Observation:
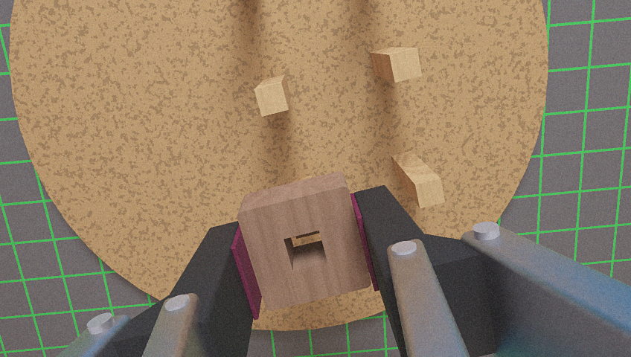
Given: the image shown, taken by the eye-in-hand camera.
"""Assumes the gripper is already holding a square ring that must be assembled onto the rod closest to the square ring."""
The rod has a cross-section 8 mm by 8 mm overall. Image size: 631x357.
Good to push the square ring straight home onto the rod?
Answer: Yes. It's lined up and straight, so guide it straight on.
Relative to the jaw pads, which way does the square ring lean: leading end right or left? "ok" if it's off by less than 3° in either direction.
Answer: ok
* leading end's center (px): (305, 228)
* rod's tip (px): (305, 224)
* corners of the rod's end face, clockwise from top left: (289, 215), (314, 209), (321, 232), (296, 238)
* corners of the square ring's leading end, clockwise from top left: (242, 194), (342, 169), (364, 261), (270, 284)
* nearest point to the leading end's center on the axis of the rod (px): (305, 228)
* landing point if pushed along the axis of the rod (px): (305, 224)
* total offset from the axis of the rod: 0.1 mm
